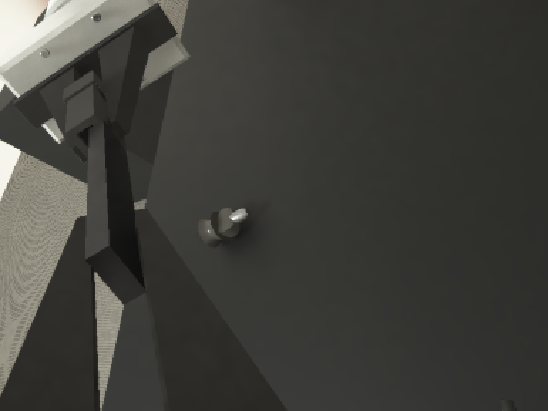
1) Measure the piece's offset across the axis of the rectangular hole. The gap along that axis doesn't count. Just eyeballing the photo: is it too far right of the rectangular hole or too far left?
It's too far right.

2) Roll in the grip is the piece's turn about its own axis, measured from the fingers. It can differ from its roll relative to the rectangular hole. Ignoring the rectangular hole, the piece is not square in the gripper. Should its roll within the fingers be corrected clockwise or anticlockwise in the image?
Clockwise

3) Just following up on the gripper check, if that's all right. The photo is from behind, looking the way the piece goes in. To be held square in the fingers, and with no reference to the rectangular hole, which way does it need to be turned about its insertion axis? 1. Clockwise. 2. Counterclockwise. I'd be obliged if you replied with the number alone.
1

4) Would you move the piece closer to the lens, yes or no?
No

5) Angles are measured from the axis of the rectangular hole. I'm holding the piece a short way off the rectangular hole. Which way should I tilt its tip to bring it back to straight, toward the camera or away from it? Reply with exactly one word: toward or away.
toward

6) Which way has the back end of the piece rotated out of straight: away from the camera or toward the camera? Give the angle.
Toward the camera, 5.2°

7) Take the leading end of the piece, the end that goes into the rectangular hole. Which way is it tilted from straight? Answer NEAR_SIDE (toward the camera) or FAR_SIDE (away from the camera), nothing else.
FAR_SIDE
